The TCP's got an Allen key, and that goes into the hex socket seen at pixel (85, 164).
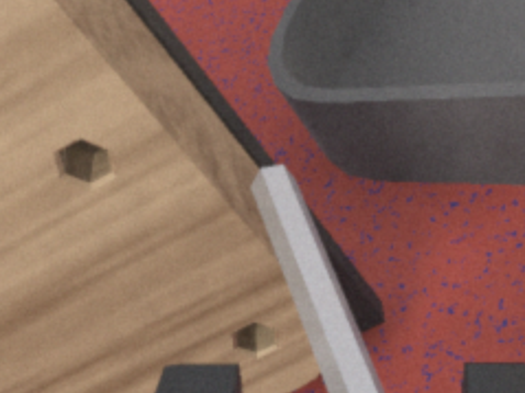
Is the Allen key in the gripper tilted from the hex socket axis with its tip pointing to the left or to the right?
left

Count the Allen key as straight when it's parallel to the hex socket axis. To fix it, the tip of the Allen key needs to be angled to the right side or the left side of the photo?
It needs to be angled to the right side.

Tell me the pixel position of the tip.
(272, 181)

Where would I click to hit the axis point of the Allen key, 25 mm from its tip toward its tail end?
(345, 364)

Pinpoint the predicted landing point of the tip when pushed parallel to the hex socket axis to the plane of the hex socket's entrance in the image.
(270, 164)

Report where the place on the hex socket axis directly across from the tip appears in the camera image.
(84, 182)

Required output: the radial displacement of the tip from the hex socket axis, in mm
18 mm
